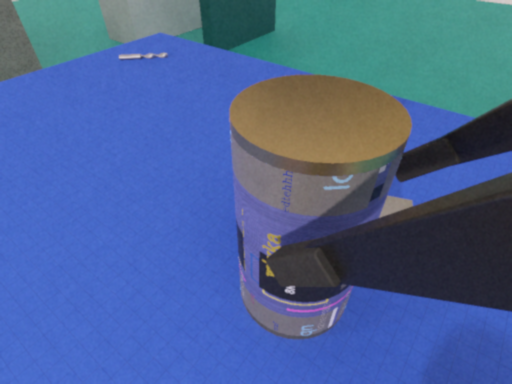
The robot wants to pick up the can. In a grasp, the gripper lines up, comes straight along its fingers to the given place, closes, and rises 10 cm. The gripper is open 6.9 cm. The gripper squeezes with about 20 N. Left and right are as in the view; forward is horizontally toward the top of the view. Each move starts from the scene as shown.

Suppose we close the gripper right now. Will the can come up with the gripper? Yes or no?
No

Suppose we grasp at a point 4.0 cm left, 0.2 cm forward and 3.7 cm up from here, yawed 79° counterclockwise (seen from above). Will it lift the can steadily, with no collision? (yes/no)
no
